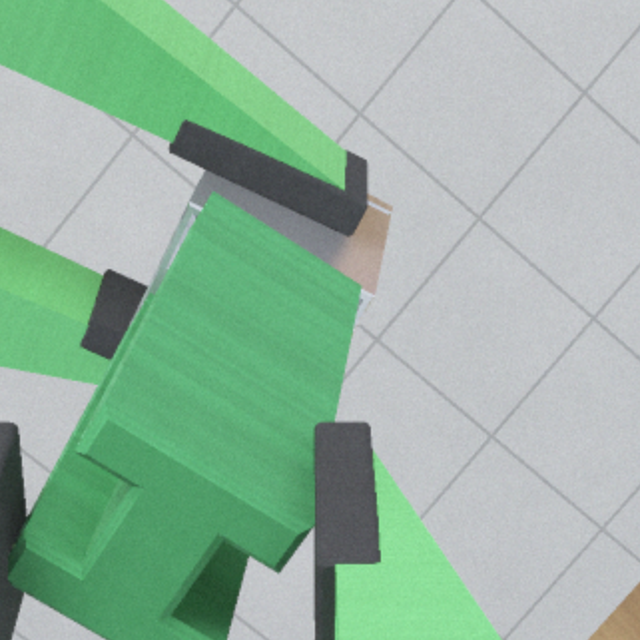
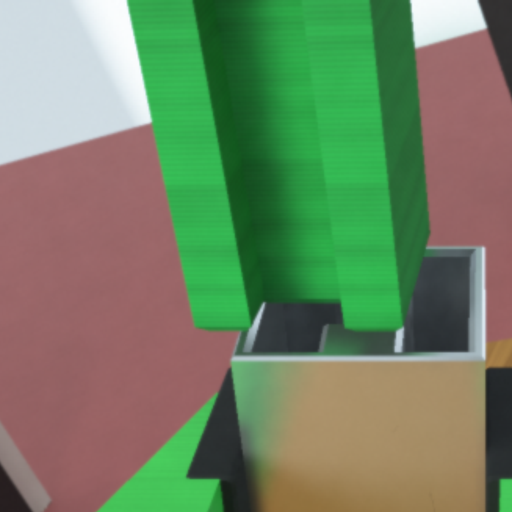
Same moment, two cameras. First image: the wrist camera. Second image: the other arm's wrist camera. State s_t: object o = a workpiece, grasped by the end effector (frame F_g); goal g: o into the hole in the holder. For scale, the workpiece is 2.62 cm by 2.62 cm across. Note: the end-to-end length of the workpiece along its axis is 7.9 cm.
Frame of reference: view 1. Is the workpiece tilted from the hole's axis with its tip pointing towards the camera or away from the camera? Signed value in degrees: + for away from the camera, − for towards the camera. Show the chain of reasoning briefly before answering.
Tip at (244, 305)
50 mm back along its center line: (192, 443)
If it were straight, that would be at (185, 460)
The difference has a component of 18.1 px towards the camera
At about 6.85 px/mm, that's 18.1 / 6.85 = 2.6 mm
Its tail end leans asin(2.6 / 50) = 3° that way, so its tip points away from the camera
Answer: +3
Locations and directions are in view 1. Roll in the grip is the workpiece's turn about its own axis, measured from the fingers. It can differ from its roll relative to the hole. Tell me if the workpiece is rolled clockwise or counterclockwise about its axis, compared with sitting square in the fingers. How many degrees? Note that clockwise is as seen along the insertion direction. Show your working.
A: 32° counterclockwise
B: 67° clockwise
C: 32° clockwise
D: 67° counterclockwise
Across its tip, its midline runs from (177, 263) to (309, 346)
Square in the fingers, that would run from (167, 302) to (321, 307)
So it's rolled about 32° clockwise
Answer: C
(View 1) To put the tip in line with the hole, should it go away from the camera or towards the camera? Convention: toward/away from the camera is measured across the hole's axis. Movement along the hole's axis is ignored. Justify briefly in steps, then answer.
View 1: tip at (244, 305), hole at (238, 333)
View 2: tip at (320, 285), hole at (367, 297)
Let g be the gap along the axis, d the offset away from view 1's camera, and s the offset to the right in view 1
s ≈ -0.7 mm
In view 1 it looks -4.4 mm out along the axis: 0.43 g + 0.9 d = -4.4
In view 2 it looks 1.8 mm out along the axis: 0.88 g + 0.01 d + 0.47 s = 1.8
Solving: g = 2.5 mm, d = -6.1 mm
Answer: away
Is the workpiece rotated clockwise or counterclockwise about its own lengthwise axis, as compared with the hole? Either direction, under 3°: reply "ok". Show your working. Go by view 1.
Across its tip, its midline runs from (177, 263) to (309, 346)
Matched to the hole, that would run from (173, 269) to (313, 340)
So it's rolled about 6° clockwise
Answer: clockwise
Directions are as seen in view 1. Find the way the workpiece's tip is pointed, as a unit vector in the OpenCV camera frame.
[0.11, -0.47, 0.88]
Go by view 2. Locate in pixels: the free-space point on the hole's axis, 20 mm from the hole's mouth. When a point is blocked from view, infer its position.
(358, 154)
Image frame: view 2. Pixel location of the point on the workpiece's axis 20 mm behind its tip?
(299, 140)
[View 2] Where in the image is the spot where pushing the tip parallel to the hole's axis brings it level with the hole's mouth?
(321, 302)
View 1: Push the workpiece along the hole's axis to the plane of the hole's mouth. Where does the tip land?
(246, 298)
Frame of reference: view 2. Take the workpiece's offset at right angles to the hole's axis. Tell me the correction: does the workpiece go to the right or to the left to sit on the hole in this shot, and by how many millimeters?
To the right, 6.1 millimeters
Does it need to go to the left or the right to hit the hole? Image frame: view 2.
right
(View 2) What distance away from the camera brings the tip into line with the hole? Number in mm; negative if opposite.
+0.7
